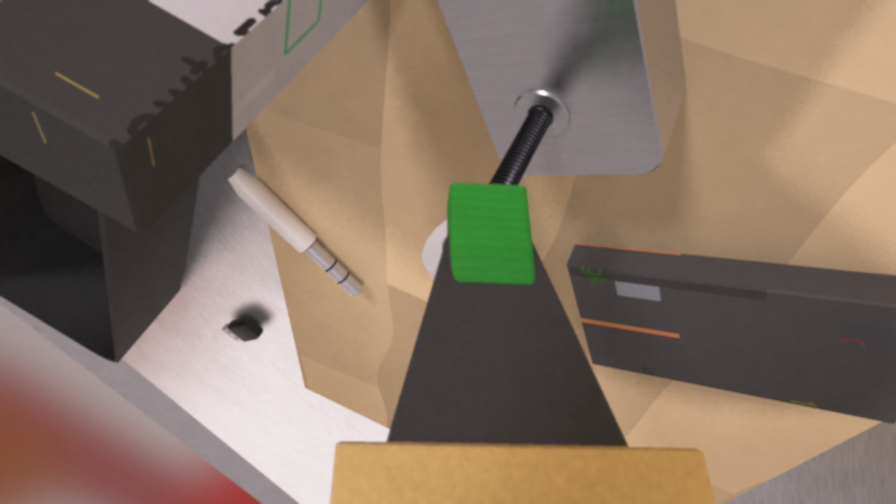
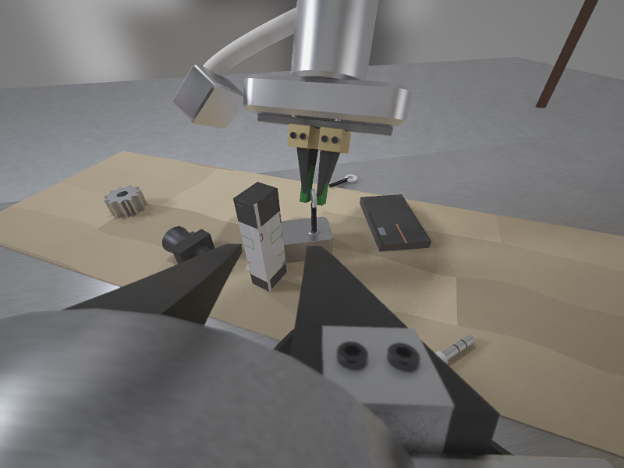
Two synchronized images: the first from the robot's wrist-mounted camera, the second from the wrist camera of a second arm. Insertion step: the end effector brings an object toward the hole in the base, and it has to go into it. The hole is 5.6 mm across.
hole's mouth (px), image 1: (540, 116)
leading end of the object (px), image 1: (540, 116)
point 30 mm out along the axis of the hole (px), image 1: (484, 220)
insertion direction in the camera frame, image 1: [0.41, -0.72, 0.56]
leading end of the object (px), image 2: (314, 230)
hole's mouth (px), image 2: (314, 230)
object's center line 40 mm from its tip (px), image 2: (313, 194)
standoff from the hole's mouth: 0.1 mm
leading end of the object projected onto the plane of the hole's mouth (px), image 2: (314, 230)
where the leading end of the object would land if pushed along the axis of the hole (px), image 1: (540, 116)

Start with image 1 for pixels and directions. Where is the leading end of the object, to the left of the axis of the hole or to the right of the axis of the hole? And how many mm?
0.0 mm

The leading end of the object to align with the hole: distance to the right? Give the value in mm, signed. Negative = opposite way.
0.0
